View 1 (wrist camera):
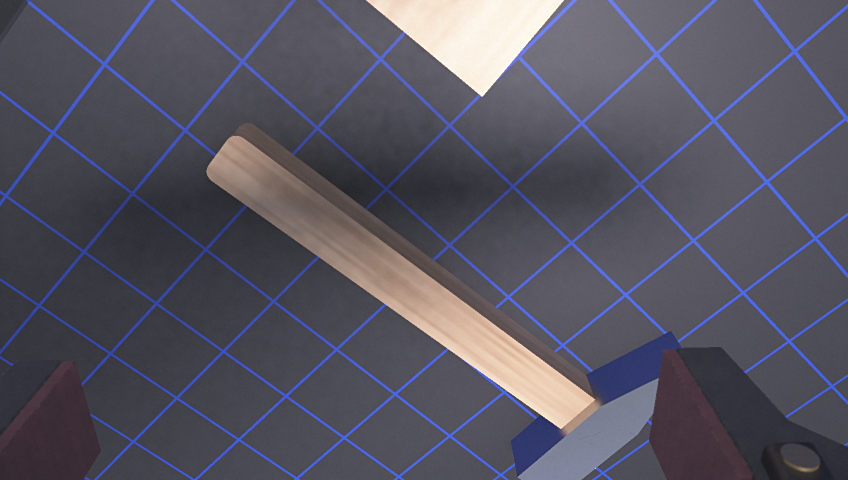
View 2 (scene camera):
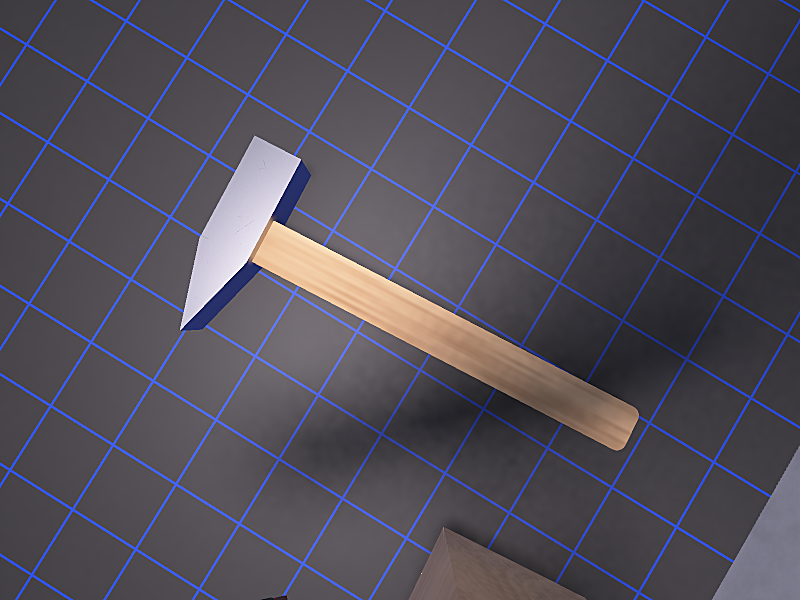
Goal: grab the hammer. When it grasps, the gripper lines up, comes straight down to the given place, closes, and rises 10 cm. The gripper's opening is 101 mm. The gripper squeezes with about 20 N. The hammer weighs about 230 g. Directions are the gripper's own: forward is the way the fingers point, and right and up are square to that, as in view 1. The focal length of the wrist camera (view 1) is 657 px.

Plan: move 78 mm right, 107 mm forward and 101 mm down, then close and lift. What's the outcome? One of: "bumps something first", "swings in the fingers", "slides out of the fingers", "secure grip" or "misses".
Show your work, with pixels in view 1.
Open fingertips: [472, 430] and [731, 425]
Their height above the table: 13 mm
Way in: clear.
The fingers overlap it by 8 mm from their tips.
Width at the pads: 39 mm
Once gripped, the pads press on it about 30° from head-on.
Weight: about 230 g
Center of mass: [569, 408], 9 mm horizontally from the middle of where it's gripped
The pads can hold that.
Answer: secure grip
